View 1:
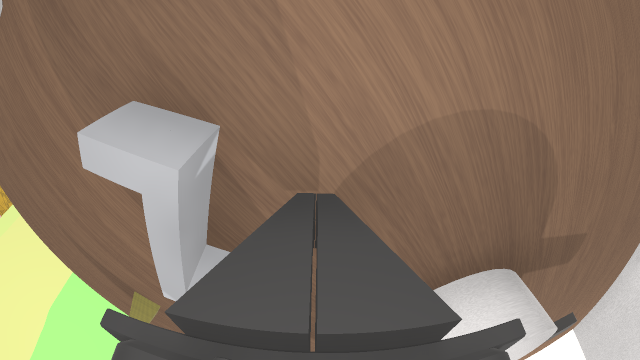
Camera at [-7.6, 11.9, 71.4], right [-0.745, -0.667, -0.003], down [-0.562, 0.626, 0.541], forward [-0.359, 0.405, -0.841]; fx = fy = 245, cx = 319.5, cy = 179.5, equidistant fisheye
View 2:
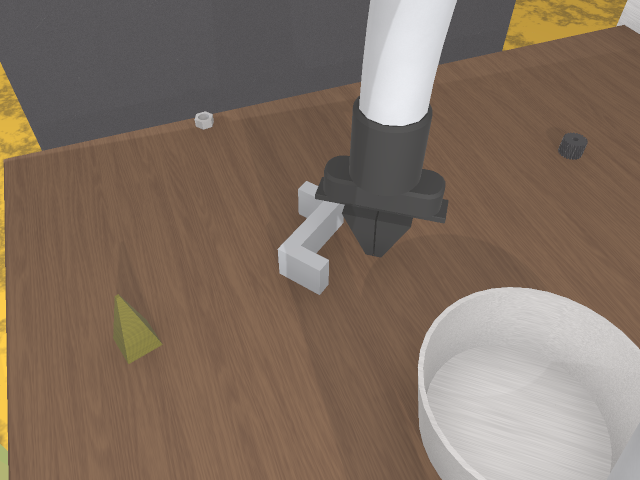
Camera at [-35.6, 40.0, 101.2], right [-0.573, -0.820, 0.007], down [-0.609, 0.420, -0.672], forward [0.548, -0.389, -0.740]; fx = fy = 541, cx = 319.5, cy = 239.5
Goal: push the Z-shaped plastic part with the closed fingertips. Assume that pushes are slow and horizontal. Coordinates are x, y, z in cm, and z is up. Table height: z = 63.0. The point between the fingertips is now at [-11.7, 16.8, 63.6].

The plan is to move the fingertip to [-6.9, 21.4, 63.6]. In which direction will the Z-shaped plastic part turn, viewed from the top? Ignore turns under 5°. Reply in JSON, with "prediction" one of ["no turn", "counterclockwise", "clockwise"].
{"prediction": "counterclockwise"}

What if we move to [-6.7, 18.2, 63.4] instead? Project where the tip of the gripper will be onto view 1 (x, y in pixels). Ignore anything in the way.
[198, 157]

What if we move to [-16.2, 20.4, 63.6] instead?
[333, 283]

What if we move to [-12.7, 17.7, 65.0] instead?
[319, 255]
